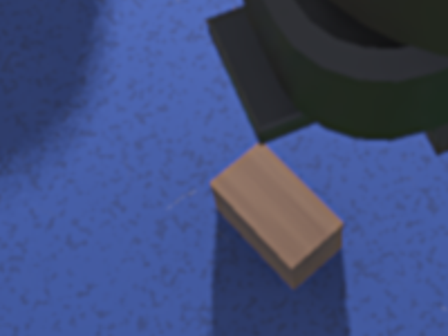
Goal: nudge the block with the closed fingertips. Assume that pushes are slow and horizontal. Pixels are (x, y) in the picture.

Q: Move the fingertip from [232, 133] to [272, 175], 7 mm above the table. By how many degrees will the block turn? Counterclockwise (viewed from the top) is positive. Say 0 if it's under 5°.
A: -17
